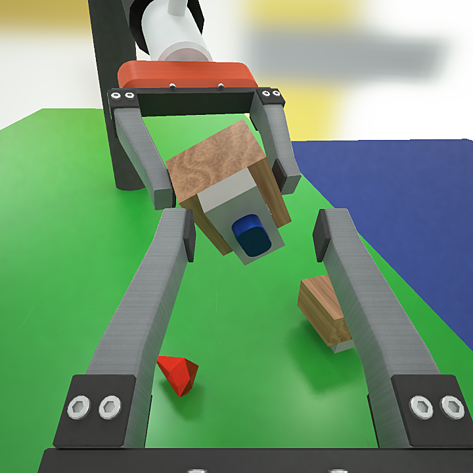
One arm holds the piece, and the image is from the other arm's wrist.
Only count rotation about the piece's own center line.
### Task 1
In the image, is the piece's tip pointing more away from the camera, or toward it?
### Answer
toward

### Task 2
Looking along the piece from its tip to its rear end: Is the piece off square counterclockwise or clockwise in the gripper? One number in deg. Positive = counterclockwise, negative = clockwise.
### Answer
30

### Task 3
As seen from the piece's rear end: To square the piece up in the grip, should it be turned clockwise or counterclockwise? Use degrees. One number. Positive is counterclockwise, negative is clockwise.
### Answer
30

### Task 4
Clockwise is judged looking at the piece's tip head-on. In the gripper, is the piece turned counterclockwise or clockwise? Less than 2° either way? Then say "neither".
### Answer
counterclockwise

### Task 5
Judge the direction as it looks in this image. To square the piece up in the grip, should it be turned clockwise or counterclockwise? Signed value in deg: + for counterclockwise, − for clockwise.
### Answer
-30
